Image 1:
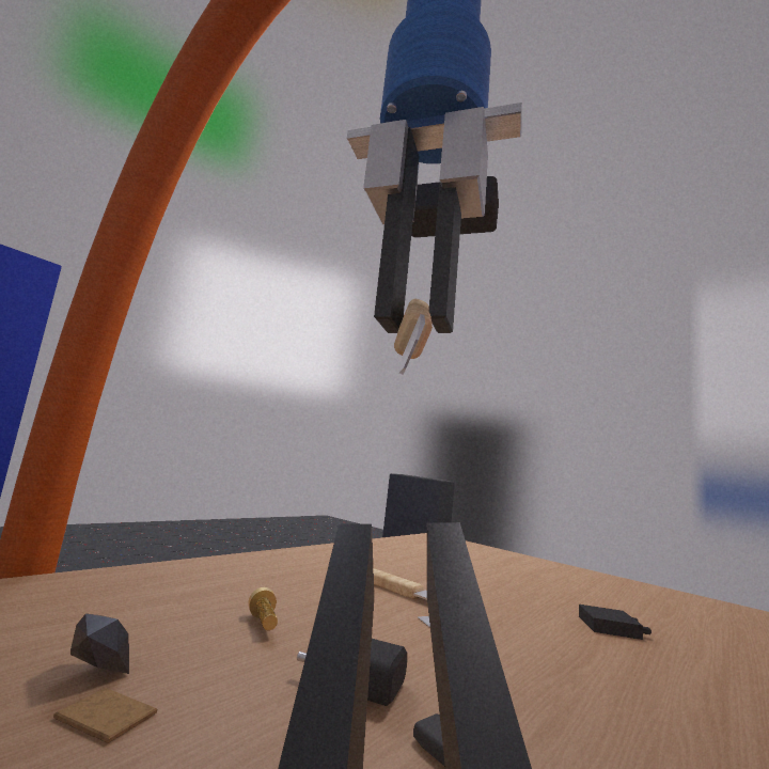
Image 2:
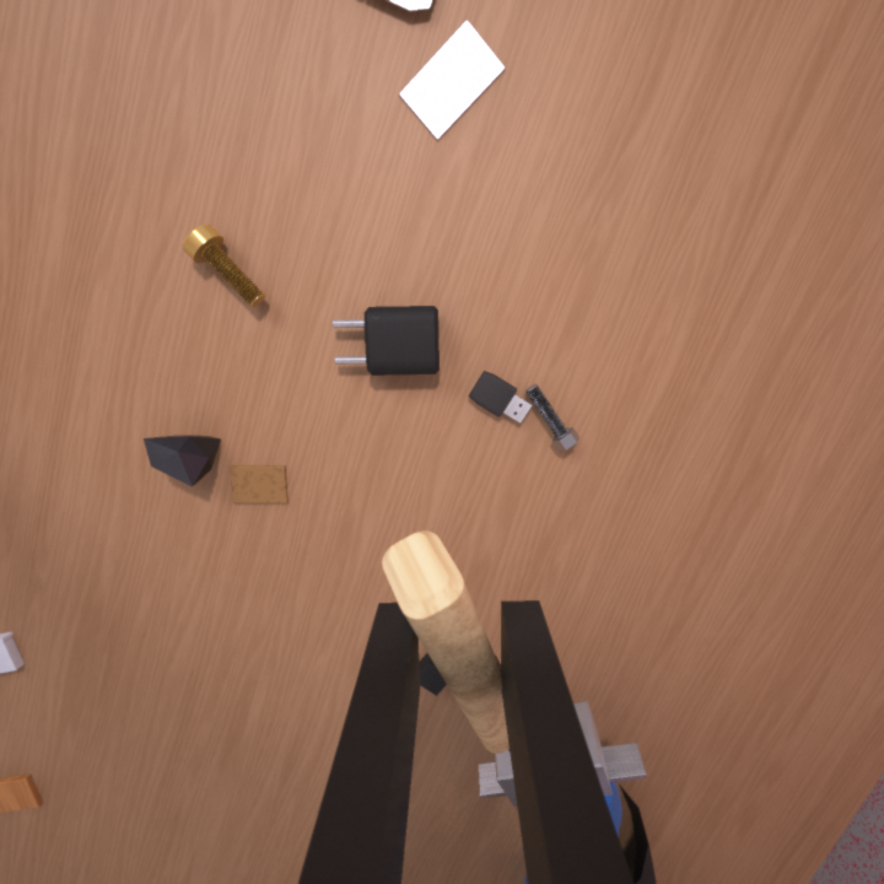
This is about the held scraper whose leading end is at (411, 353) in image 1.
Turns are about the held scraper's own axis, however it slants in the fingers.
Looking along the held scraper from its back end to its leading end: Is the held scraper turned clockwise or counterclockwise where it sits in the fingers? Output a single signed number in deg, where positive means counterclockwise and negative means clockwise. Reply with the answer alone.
25
